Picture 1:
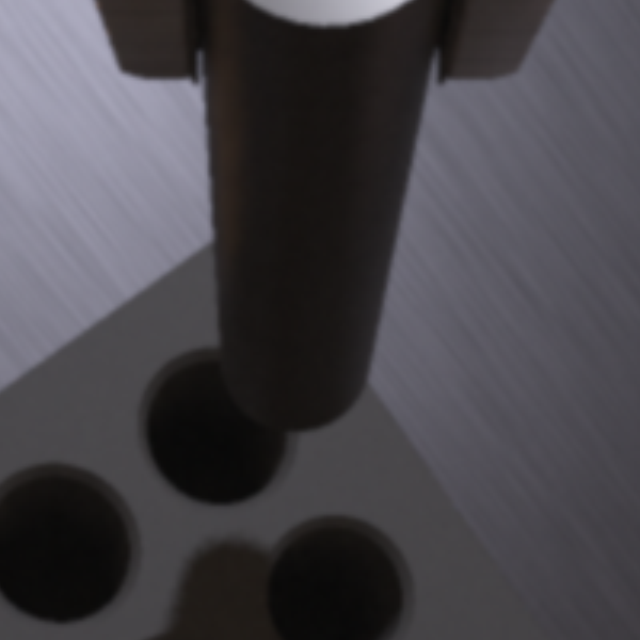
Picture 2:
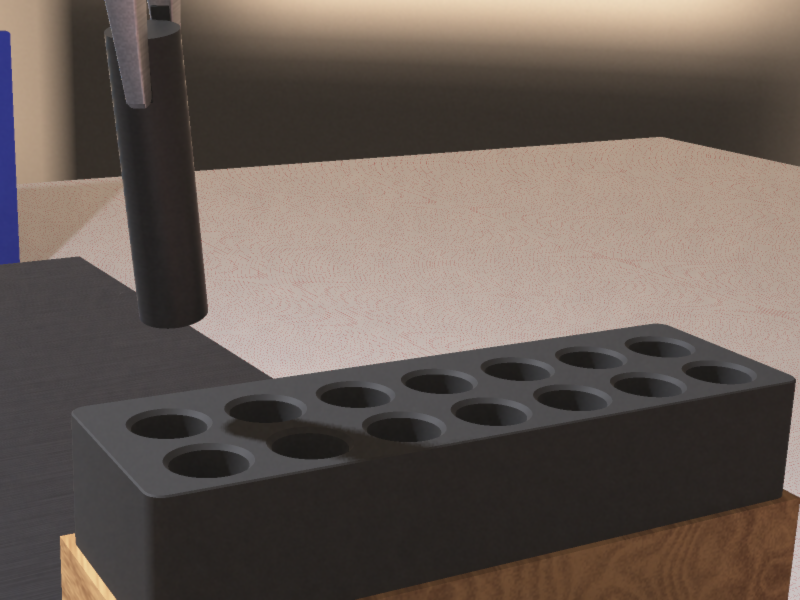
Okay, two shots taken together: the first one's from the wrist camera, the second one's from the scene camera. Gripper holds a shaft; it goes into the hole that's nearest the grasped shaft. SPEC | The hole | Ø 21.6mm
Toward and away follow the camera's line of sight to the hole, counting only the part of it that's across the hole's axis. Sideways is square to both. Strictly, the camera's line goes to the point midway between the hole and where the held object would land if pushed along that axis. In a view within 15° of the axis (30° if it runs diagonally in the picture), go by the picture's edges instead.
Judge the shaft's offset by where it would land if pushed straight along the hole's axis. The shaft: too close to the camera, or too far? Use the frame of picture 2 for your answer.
Too far

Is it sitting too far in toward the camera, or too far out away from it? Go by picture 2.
Too far out away from it

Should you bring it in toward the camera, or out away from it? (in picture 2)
In toward the camera

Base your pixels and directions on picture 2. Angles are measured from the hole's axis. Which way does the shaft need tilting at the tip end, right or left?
Left

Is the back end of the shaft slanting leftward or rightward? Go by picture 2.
It slants leftward.

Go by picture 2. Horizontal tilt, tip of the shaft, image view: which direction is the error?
Right

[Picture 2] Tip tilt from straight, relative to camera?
10° away from the camera.

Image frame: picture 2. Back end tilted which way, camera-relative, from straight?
Toward the camera.

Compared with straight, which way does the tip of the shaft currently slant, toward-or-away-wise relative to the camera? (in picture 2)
Away from the camera

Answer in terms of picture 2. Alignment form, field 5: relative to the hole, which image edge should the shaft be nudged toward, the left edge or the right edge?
Left edge

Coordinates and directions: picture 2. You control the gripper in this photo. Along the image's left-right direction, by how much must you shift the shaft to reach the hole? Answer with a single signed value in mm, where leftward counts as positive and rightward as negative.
+1.6 mm
